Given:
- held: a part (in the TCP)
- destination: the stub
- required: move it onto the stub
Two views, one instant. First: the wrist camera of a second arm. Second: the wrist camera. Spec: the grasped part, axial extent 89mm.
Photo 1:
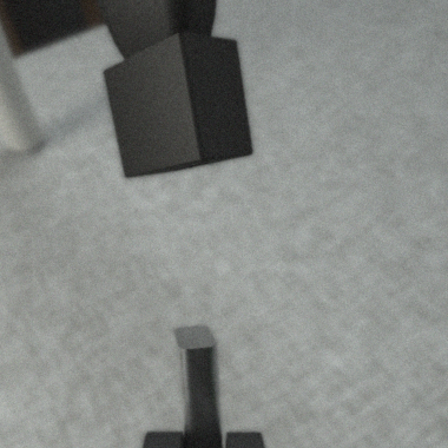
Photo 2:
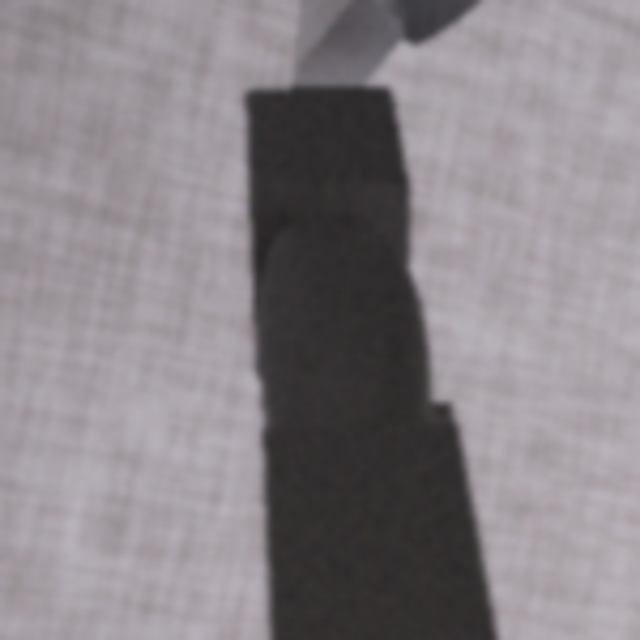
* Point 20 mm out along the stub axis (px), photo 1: [184, 170]
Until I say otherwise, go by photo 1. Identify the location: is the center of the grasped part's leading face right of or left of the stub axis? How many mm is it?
0 mm
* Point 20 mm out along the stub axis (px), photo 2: [343, 167]
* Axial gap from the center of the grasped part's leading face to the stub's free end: 20 mm
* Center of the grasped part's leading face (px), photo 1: [187, 167]
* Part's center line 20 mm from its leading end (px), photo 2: [339, 362]
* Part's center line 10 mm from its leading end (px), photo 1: [172, 78]
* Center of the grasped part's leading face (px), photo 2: [319, 182]
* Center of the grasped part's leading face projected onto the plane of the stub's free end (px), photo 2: [326, 67]
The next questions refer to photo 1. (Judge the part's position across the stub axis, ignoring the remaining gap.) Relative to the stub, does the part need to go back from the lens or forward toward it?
Forward toward the lens, 2 mm.
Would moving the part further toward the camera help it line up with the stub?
Yes
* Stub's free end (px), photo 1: [194, 336]
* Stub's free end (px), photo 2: [346, 56]
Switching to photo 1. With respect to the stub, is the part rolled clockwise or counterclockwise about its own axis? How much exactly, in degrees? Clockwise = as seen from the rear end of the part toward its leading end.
39° counterclockwise
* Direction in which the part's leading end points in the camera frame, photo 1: [0.17, 0.96, 0.21]
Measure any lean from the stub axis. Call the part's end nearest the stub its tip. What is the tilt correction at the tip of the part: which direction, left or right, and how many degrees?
Left, 7°
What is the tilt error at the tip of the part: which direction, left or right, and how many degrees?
Right, 7°
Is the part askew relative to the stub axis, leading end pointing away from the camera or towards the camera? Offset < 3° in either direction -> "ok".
ok
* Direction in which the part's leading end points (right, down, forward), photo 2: [-0.11, -0.65, 0.75]
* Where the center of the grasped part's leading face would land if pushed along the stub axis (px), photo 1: [197, 331]
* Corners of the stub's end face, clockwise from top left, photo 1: [172, 327], [207, 324], [219, 345], [179, 350]
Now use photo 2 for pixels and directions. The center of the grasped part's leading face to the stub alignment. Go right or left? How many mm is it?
1 mm right
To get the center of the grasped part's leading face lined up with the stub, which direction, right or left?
Right
